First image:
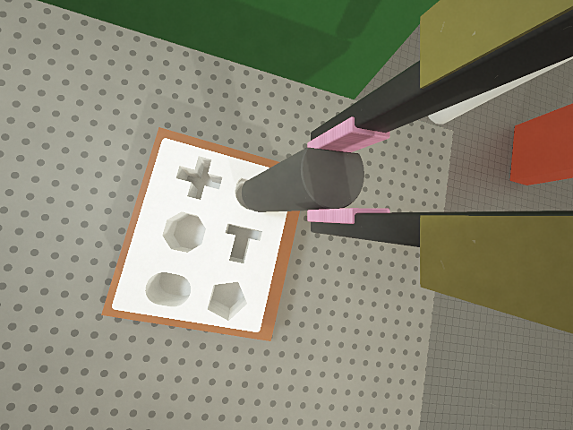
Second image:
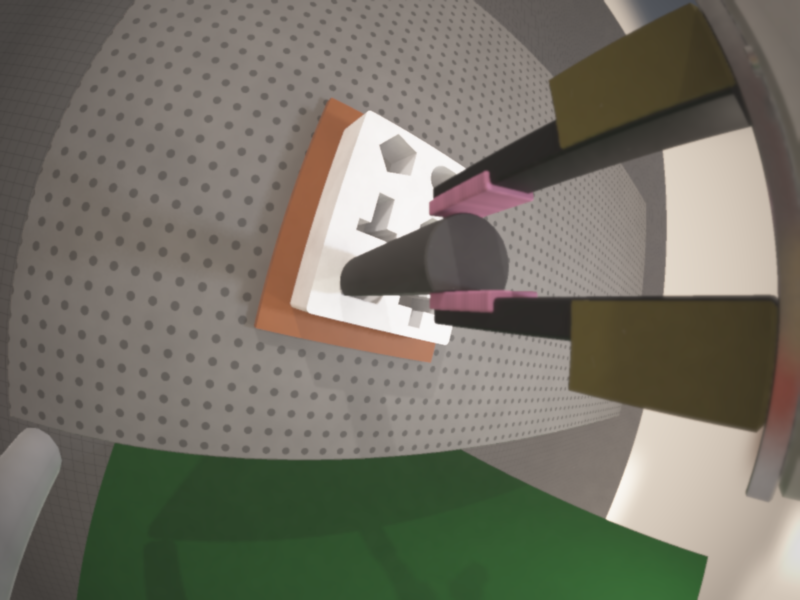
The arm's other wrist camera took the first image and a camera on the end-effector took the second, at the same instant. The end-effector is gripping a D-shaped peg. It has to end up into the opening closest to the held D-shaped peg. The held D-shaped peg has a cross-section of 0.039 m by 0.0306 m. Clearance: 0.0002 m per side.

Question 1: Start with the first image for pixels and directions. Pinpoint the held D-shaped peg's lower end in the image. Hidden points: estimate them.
(260, 193)
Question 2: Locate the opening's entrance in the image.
(254, 192)
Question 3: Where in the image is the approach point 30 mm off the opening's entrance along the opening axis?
(256, 186)
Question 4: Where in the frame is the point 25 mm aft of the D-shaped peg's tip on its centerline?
(267, 191)
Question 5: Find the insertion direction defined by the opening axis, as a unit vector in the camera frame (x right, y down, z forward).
[-0.20, 0.07, 0.98]
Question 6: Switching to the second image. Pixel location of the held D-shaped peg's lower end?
(365, 281)
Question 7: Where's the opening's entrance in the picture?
(363, 285)
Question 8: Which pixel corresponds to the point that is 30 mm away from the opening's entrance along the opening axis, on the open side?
(383, 286)
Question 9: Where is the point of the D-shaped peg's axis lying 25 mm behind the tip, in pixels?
(376, 279)
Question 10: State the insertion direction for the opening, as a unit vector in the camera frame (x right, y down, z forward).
[-0.56, -0.07, 0.82]
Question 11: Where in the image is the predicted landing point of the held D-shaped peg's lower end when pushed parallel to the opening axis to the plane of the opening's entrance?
(357, 280)
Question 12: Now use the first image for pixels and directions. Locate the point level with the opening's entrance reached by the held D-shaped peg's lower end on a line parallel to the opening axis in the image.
(259, 195)
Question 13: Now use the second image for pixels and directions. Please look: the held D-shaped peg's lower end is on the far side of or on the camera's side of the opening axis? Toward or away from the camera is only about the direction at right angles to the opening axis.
camera's side
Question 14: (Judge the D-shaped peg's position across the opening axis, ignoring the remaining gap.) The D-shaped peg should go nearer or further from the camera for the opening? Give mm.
Further, 5.5 mm.
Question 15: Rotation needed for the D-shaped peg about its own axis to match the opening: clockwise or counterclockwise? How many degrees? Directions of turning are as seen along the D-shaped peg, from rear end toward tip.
14° clockwise
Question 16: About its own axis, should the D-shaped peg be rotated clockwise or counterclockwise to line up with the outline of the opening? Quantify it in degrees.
14° clockwise
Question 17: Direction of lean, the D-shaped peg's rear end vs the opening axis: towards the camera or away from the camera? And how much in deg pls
12° towards
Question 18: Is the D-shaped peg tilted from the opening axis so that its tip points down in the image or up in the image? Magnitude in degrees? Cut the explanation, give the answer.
4° down
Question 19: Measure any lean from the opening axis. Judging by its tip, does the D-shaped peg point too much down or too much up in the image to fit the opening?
down
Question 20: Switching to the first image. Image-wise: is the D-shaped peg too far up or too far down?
Too far down
